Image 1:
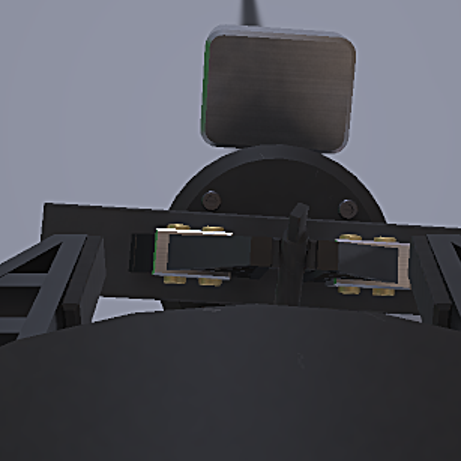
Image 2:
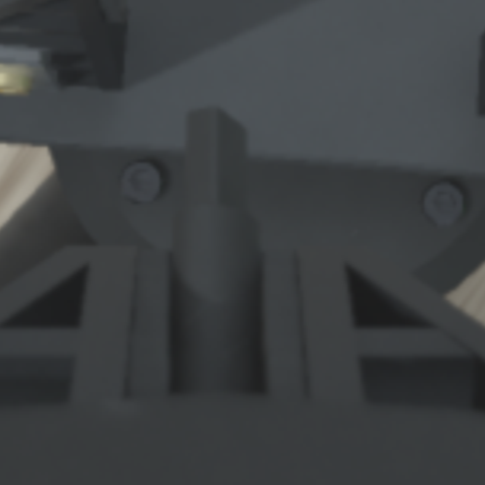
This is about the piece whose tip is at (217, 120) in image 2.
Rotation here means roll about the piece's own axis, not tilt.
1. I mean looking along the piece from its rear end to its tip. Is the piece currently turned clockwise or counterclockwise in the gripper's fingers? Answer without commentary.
Counterclockwise
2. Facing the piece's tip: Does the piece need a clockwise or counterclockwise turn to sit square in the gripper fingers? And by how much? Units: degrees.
Counterclockwise, 27°
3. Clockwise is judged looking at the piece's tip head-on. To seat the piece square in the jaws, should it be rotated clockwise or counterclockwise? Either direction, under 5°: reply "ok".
Counterclockwise
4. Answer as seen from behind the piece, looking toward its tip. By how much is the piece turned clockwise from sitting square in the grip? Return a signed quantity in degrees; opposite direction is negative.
-27
